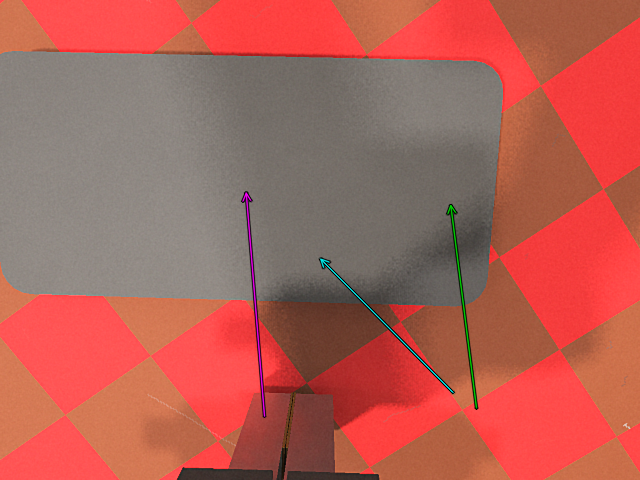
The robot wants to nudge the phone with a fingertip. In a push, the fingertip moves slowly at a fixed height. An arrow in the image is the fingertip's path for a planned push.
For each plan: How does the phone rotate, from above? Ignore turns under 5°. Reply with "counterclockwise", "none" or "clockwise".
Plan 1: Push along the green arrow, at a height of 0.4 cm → counterclockwise
